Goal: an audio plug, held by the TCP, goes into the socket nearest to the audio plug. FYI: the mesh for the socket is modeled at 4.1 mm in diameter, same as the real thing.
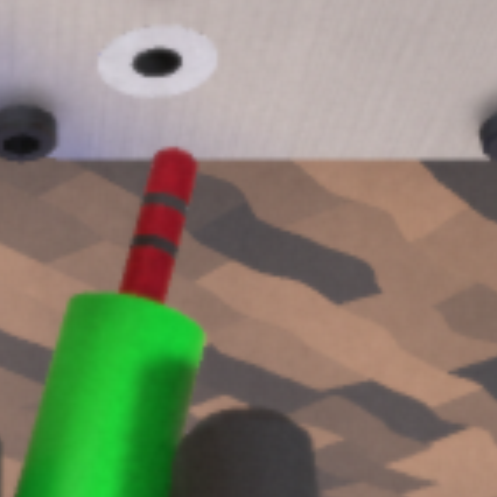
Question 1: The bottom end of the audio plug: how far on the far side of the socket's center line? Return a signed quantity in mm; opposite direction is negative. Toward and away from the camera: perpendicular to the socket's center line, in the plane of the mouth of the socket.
0.1
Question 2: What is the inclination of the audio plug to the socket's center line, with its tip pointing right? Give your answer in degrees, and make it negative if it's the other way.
17
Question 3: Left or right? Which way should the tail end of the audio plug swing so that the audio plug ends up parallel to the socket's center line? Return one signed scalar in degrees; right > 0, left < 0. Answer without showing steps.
17
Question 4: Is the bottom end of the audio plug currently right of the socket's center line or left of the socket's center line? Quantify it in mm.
right, 1.0 mm
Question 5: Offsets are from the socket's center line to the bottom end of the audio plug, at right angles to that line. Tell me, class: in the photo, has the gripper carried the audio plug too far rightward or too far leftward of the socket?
It has carried it too far rightward.
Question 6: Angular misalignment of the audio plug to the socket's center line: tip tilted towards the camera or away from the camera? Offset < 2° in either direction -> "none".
towards
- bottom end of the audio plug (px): (177, 155)
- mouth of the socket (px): (157, 62)
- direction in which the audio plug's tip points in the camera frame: [0.27, -0.86, 0.44]
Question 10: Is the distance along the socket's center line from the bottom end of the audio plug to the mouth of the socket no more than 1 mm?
no
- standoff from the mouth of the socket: 8.9 mm
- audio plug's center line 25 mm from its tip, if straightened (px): (203, 468)
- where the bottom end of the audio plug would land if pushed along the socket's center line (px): (169, 62)
